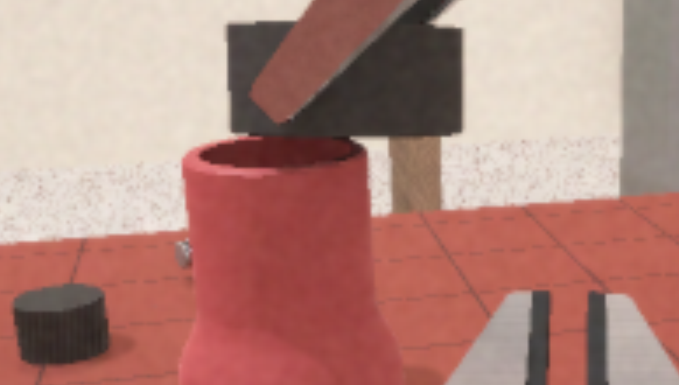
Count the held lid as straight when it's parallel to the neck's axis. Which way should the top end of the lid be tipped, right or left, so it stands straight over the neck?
It should be tipped left.
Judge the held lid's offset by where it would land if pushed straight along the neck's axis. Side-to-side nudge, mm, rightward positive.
-9.1 mm
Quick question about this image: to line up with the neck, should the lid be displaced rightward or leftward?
It should be displaced leftward.
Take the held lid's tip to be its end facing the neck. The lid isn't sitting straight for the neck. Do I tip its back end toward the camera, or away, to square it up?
Toward
